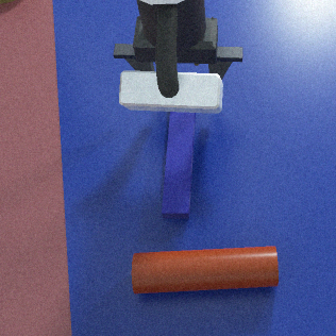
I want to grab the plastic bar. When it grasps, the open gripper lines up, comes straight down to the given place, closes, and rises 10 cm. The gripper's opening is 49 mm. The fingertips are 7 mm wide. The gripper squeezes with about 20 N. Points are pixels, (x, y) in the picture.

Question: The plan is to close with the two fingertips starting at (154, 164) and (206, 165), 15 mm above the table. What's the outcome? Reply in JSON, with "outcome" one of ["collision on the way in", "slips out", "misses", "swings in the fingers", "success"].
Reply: {"outcome": "misses"}
